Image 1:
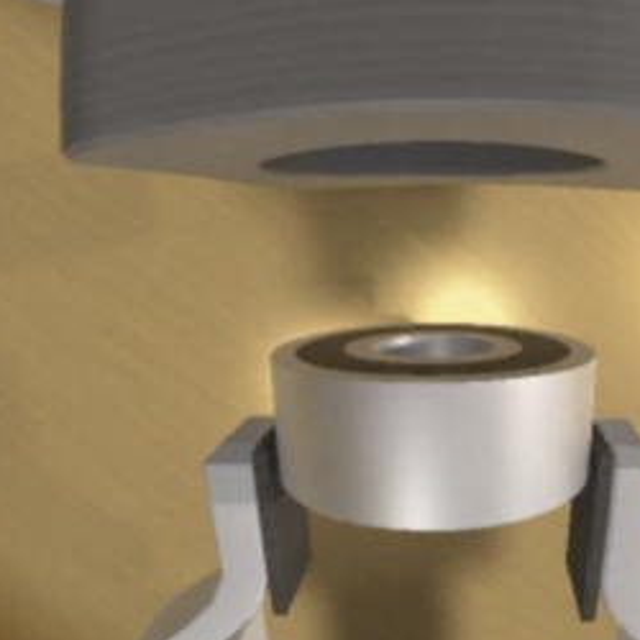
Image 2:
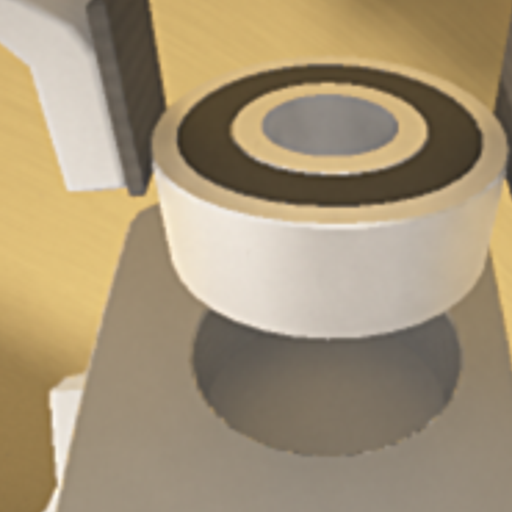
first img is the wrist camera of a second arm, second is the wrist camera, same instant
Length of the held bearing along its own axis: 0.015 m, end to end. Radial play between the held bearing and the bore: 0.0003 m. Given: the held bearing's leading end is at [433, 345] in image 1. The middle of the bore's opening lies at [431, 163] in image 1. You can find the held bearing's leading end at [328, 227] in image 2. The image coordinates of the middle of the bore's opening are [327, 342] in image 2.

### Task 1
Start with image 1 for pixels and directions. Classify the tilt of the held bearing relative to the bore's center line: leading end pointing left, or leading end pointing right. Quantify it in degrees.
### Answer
0.0 degrees
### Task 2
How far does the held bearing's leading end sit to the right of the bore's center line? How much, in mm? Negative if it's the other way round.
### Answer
0
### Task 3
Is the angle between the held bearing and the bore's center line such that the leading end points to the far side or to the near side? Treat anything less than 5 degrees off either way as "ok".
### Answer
ok
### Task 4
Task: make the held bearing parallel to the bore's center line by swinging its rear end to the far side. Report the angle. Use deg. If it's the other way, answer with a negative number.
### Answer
0.0
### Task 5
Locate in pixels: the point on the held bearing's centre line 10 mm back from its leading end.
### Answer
[433, 423]
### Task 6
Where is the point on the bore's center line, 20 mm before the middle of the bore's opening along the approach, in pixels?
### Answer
[432, 329]
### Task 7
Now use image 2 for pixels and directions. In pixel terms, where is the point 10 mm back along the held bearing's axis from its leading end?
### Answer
[329, 161]
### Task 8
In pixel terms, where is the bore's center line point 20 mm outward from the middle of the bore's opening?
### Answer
[328, 238]
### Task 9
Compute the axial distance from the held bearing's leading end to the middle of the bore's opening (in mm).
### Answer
22
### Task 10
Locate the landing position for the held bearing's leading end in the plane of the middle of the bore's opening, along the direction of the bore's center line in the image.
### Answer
[327, 342]
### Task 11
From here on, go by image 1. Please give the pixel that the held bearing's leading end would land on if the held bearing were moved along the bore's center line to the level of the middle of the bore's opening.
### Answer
[431, 163]
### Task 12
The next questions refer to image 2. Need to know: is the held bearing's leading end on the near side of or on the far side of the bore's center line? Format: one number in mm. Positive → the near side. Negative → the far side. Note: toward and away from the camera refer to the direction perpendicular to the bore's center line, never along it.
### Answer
0
